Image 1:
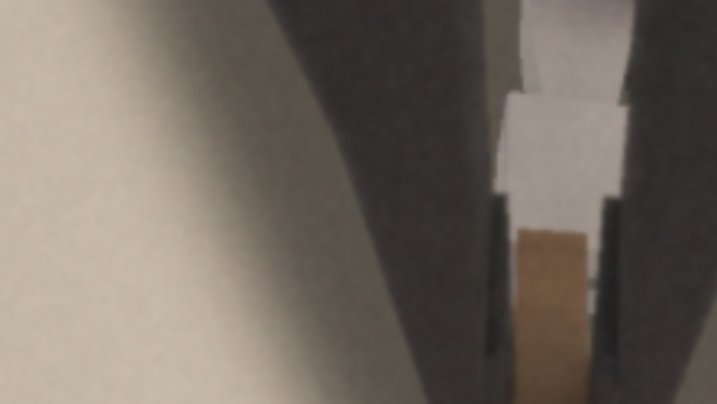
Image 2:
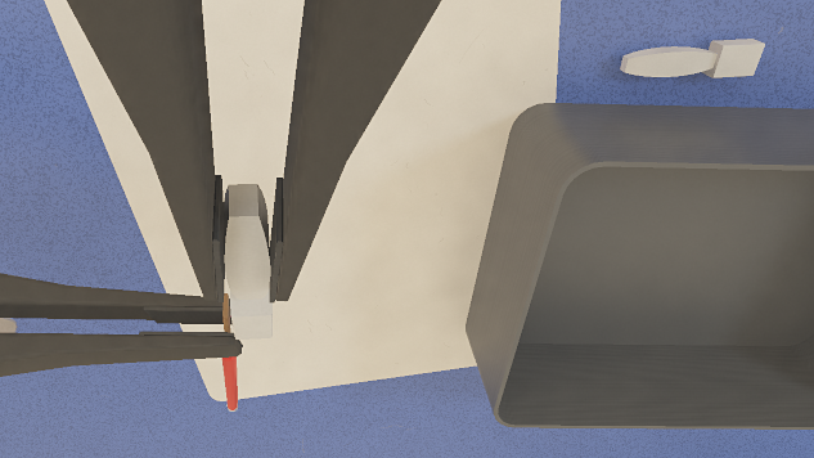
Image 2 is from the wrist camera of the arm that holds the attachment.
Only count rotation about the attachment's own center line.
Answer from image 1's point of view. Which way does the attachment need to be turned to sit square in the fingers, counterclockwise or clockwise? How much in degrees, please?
3 degrees counterclockwise
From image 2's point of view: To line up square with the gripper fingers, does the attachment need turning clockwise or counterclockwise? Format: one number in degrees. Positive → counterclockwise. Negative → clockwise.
-3
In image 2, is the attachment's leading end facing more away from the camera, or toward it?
away
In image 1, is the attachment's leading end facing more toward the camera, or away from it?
toward
